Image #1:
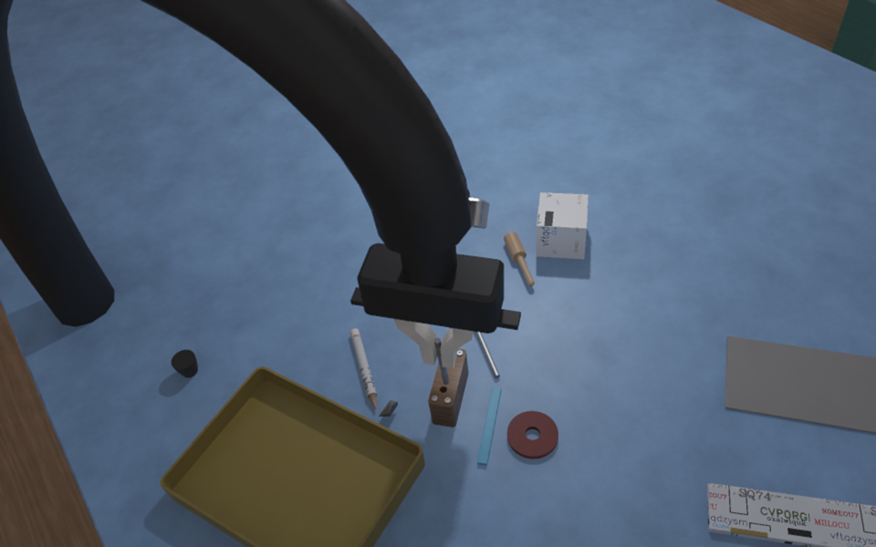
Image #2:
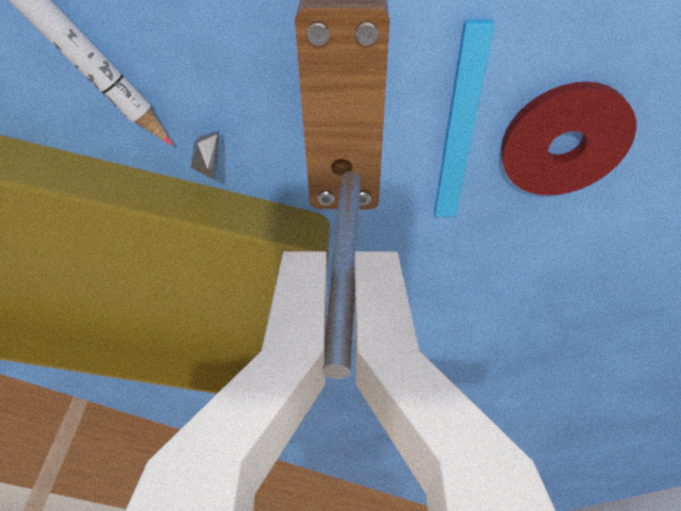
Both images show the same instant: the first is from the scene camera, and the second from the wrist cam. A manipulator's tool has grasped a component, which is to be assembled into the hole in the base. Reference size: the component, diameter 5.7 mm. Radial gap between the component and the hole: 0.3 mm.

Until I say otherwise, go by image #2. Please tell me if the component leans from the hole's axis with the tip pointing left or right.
right
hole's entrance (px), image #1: (443, 389)
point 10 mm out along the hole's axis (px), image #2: (340, 189)
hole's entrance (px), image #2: (341, 168)
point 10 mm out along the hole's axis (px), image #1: (442, 383)
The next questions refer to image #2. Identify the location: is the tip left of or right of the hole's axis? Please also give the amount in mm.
right, 3 mm
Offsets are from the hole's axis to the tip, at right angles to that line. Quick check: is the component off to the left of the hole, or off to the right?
It's off to the right.
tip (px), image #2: (350, 179)
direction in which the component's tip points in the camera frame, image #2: [0.06, -0.73, 0.68]
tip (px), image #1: (446, 382)
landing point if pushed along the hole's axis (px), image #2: (350, 161)
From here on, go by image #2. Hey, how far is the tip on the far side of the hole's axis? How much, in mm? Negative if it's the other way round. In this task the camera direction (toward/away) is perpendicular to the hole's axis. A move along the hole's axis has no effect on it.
-3
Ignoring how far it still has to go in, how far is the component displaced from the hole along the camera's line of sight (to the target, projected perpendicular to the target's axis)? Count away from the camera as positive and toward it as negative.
-3 mm
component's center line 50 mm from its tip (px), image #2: (339, 323)
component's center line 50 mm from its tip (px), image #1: (439, 348)
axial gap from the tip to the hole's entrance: 9 mm
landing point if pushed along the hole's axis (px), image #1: (447, 387)
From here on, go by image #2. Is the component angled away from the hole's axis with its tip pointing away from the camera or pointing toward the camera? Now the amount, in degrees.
0°
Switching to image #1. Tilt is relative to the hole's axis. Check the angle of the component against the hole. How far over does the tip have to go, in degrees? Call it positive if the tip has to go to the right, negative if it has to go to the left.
-2°
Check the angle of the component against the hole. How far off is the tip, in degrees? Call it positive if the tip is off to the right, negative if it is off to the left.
+2°
